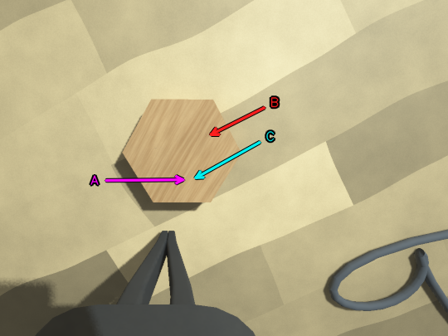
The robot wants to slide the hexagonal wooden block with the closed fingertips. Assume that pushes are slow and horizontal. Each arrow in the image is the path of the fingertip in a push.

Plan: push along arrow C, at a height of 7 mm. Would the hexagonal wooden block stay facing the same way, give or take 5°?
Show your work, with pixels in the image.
The push goes from (259, 142) to (196, 177).
In the image, it goes mostly left.
The center of mass is at (182, 151).
The push's line passes below the center of mass.
Pushing left, below the center of mass, turns it clockwise.
Answer: No.
